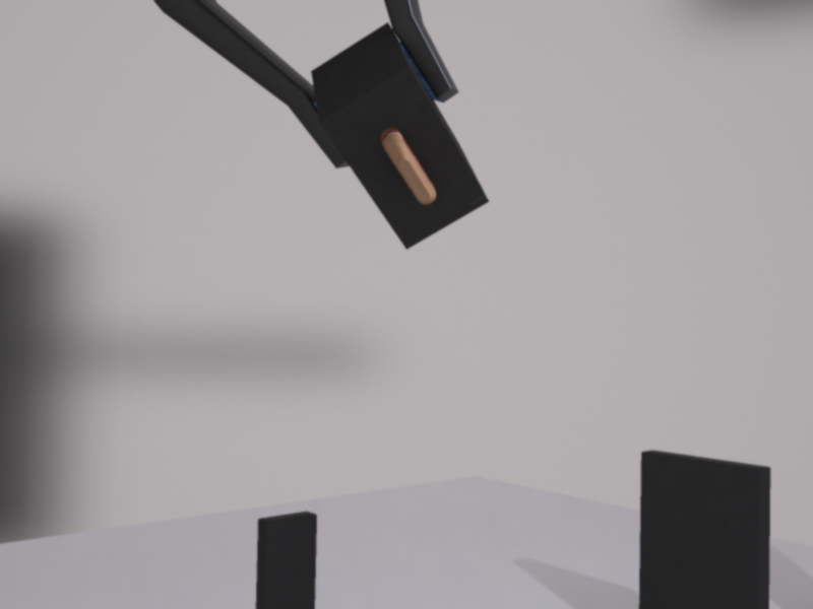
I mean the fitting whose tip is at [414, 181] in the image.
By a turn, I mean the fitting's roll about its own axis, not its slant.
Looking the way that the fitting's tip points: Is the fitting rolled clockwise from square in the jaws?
No

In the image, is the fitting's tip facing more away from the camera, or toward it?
Toward
